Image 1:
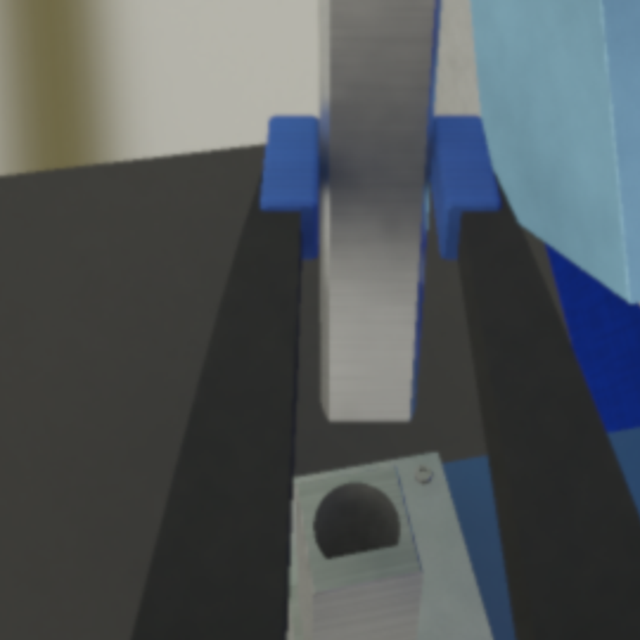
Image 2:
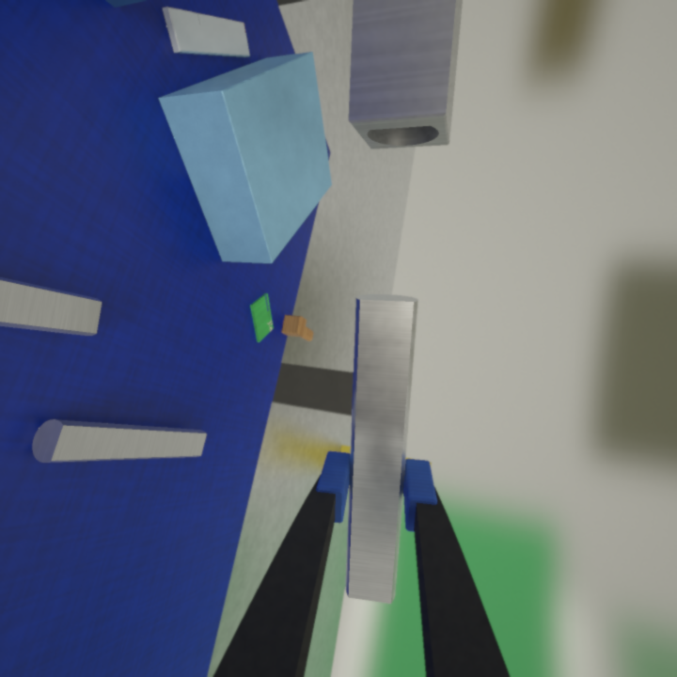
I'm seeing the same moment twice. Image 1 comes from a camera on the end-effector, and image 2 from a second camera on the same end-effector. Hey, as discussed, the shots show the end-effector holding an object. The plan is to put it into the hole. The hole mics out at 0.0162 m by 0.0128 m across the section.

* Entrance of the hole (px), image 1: [356, 526]
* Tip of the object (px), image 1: [368, 396]
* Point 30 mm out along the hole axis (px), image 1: [360, 427]
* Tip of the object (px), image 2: [386, 298]
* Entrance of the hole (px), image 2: [402, 134]
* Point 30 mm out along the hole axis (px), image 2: [393, 268]
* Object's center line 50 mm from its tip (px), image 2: [376, 472]
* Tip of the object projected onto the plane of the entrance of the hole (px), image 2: [397, 135]
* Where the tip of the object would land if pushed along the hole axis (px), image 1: [363, 522]
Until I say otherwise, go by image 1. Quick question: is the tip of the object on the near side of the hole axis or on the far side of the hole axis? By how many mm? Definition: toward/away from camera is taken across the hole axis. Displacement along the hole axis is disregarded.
Far side, 0.8 mm
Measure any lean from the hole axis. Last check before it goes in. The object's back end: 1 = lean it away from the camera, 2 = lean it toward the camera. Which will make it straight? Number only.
2
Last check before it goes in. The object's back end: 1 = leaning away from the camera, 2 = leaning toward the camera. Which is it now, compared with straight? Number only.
1
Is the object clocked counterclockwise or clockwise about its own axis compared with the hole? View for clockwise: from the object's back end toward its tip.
Clockwise
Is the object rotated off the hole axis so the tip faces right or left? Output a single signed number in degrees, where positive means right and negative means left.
1
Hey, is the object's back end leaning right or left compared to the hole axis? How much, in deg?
Left, 1 deg
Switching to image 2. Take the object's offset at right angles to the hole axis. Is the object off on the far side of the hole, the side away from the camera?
Yes
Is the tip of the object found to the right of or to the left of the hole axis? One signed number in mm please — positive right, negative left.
-1.2
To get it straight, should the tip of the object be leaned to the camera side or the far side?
Lean it 2° to the far side.
